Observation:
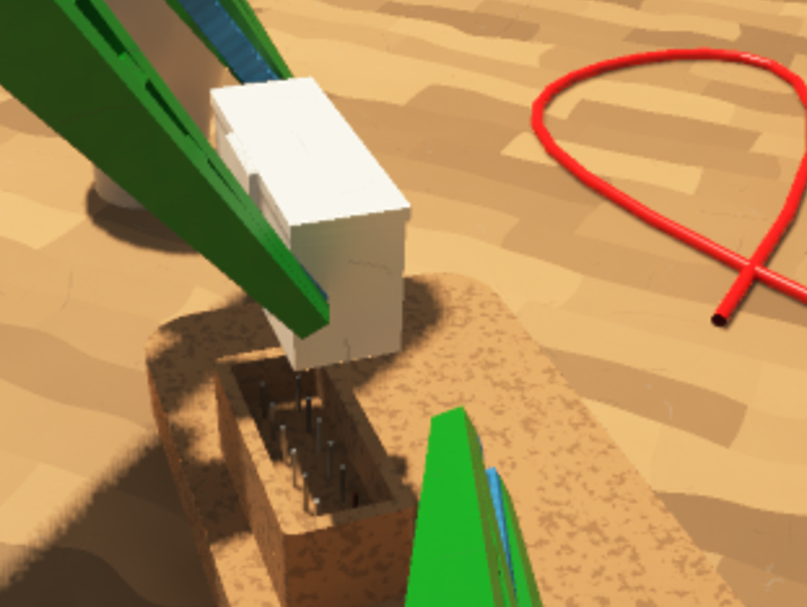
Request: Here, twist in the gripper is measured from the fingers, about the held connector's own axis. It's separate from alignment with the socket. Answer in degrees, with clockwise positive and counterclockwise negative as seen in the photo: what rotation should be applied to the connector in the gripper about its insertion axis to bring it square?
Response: +17.4°
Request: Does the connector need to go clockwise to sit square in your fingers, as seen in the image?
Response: Yes
